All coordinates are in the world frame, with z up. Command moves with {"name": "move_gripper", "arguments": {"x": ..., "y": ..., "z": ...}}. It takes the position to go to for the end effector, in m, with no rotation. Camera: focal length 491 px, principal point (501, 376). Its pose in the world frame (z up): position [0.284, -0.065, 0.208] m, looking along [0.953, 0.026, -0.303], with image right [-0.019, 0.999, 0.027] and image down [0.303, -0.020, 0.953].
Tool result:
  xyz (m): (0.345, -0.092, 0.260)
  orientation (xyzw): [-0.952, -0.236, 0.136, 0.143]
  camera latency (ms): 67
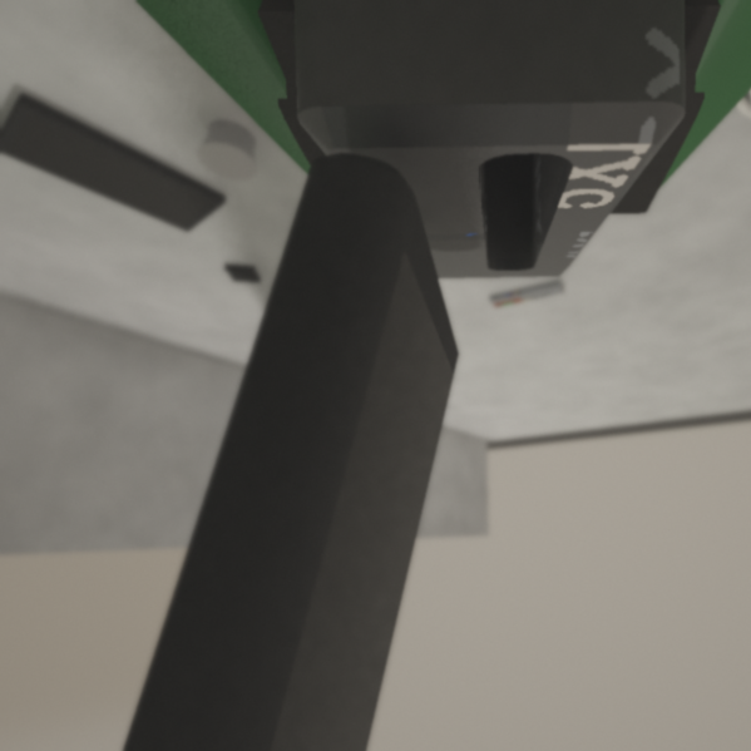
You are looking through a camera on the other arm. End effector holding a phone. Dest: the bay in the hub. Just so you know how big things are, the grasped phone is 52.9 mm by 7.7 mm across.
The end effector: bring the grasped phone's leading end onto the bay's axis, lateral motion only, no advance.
{"name": "move_gripper", "arguments": {"x": 0.354, "y": -0.079, "z": 0.257}}
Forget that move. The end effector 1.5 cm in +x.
{"name": "move_gripper", "arguments": {"x": 0.360, "y": -0.092, "z": 0.260}}
